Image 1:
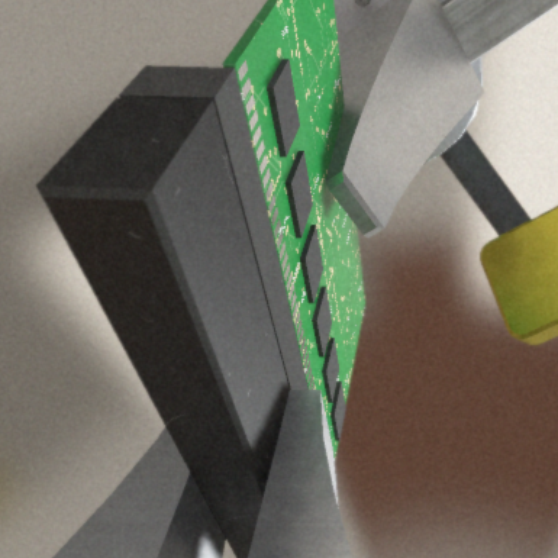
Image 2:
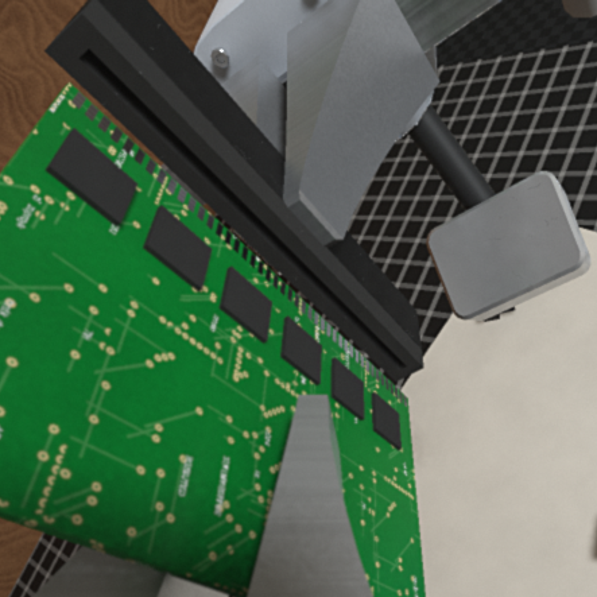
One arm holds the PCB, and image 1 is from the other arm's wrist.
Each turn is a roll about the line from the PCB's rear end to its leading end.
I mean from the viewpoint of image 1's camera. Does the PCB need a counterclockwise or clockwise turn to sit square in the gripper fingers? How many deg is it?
31° counterclockwise
